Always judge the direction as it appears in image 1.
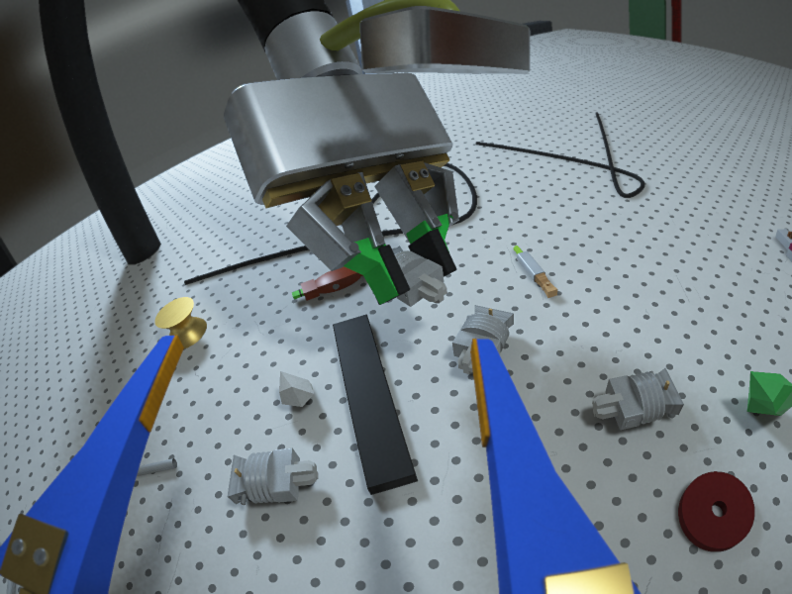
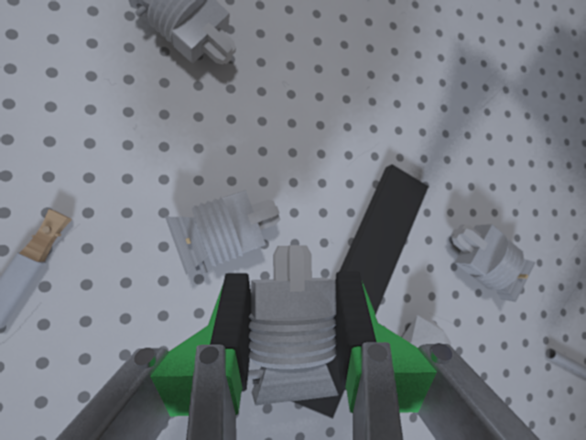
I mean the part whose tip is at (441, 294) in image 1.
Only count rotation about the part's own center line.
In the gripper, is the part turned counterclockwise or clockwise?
Counterclockwise
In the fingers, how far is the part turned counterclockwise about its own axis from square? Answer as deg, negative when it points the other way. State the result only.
14
